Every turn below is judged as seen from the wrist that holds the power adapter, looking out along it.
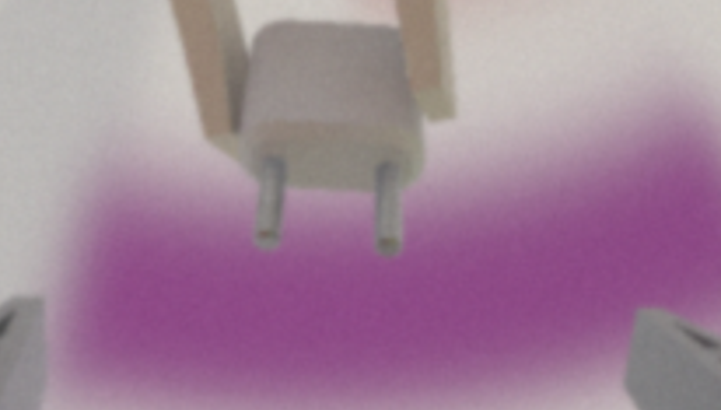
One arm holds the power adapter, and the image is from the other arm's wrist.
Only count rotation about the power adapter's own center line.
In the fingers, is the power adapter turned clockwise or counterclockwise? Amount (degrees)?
Counterclockwise, 19.2°
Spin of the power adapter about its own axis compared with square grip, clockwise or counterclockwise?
Counterclockwise
